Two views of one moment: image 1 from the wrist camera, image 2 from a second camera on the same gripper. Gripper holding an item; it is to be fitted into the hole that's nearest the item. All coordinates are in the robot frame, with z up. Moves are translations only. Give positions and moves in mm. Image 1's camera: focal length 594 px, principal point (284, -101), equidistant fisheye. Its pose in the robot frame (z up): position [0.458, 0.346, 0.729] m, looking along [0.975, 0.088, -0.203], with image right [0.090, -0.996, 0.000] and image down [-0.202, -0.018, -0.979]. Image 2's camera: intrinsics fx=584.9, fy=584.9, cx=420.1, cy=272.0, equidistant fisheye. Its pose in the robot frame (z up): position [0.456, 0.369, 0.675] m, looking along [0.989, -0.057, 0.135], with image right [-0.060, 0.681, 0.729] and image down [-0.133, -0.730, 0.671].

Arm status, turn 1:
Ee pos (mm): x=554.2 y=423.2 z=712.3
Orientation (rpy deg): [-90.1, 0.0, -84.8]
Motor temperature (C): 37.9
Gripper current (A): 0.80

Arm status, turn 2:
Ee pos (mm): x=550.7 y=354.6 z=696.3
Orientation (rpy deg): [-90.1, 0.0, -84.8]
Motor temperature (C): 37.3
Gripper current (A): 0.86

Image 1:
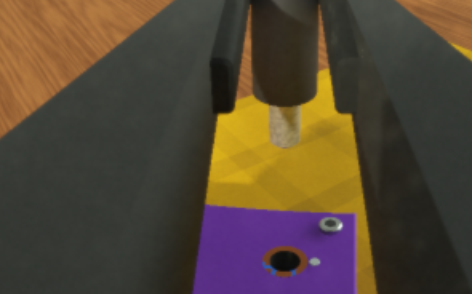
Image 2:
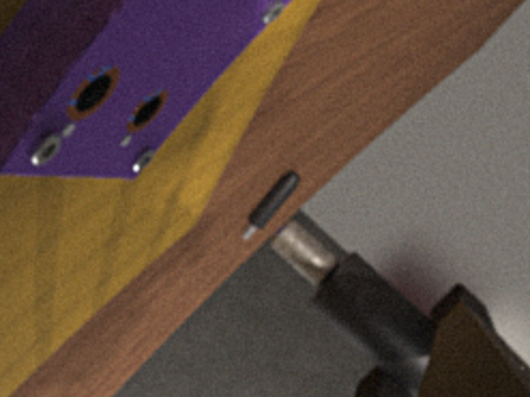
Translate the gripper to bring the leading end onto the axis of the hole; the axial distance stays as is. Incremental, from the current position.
x=-2.6 y=-0.3 z=0.0

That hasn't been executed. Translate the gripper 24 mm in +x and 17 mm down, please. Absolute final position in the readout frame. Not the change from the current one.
x=574.7 y=354.6 z=679.3

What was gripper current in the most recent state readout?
0.86 A
